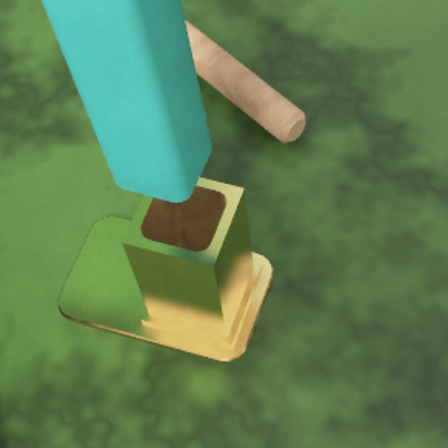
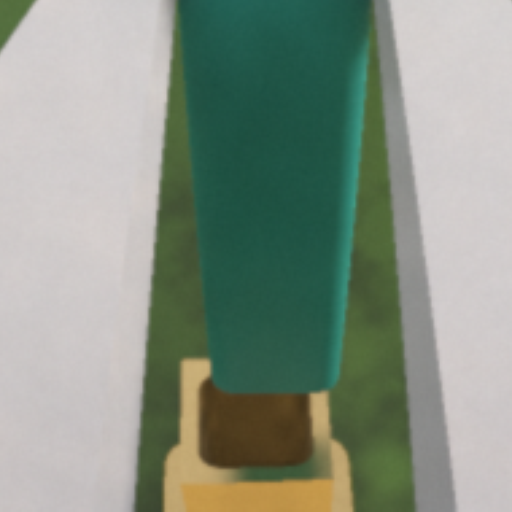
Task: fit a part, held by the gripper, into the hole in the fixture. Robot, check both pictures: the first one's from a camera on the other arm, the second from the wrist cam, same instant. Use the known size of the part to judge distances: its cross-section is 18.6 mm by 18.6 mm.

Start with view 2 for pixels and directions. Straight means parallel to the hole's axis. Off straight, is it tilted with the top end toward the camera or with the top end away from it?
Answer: Top toward
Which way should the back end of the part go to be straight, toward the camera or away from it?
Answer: Away from the camera, by 2°.
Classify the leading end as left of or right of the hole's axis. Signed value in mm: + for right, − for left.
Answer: 4
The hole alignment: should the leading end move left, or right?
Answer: Left
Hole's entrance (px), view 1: [184, 215]
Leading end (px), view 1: [163, 162]
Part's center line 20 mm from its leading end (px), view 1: [144, 101]
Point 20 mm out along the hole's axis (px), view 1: [172, 166]
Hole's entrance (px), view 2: [254, 419]
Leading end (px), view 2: [274, 340]
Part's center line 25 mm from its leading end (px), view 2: [274, 250]
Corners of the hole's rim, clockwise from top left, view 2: [198, 373], [308, 370], [315, 465], [197, 468]
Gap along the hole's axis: 26 mm
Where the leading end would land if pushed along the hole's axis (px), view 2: [277, 416]
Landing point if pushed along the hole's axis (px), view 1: [180, 227]
